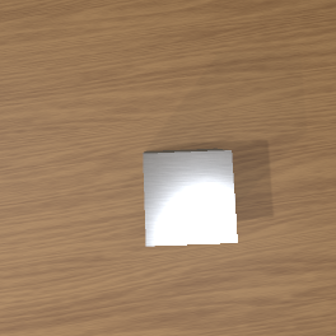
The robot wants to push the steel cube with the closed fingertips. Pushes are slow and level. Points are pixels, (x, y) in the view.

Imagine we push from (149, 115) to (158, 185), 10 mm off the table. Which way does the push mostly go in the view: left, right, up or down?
down

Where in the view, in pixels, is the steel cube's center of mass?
(185, 191)

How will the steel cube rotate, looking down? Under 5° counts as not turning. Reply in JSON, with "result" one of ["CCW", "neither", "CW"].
{"result": "CCW"}
